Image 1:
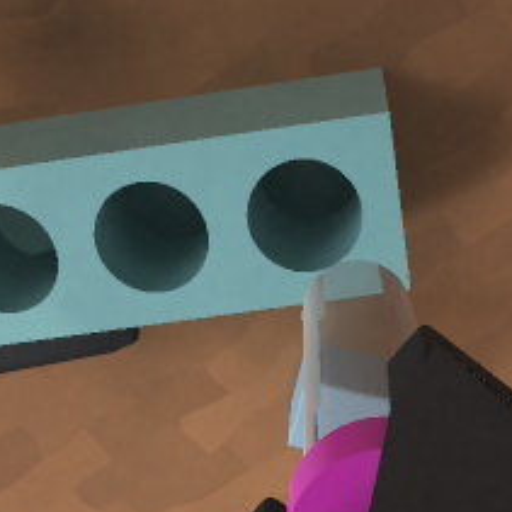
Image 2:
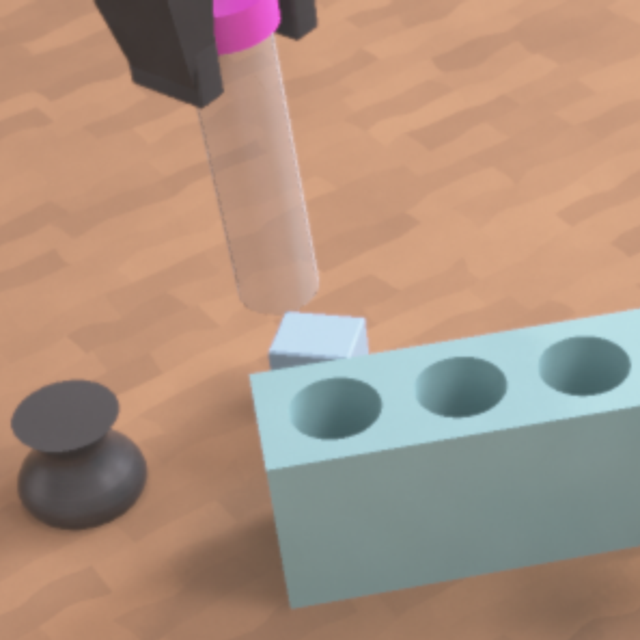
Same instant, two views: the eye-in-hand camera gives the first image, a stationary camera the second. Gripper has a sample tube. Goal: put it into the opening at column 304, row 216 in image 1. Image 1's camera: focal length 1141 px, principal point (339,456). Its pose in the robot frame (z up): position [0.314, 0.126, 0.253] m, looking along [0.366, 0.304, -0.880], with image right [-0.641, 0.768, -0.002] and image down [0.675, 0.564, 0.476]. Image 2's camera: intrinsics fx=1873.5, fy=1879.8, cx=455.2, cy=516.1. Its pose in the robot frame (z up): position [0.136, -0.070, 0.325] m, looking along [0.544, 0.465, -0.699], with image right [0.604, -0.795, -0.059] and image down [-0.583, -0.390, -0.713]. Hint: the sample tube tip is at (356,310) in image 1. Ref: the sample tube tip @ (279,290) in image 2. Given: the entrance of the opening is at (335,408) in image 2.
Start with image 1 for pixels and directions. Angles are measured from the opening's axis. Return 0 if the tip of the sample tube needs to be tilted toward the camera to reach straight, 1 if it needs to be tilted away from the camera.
0
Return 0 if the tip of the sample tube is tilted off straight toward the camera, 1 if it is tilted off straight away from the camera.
1
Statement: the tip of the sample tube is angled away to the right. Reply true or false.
false
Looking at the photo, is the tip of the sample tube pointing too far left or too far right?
It's pointing too far left.
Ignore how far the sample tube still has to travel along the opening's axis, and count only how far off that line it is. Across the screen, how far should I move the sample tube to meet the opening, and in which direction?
10 mm to the left
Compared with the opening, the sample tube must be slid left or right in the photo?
Left
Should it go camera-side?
Yes.
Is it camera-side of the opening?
No.
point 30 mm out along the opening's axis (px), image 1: (299,270)
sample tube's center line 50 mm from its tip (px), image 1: (374,438)
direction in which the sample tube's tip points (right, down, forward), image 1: [-0.03, -0.44, 0.90]
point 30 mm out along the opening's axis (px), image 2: (320,303)
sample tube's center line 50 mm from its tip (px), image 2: (239,98)
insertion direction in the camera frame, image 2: [0.06, 0.71, 0.70]
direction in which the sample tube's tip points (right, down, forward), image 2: [0.09, 0.68, 0.73]
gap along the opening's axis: 29 mm
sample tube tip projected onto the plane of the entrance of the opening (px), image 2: (294,389)
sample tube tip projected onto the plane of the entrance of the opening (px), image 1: (354,255)
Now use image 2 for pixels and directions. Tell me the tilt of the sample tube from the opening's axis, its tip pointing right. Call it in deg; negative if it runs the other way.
2
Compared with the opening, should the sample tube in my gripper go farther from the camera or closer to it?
It should go closer to the camera.
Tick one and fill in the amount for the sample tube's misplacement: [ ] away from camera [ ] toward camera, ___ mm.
Away from camera, 8 mm
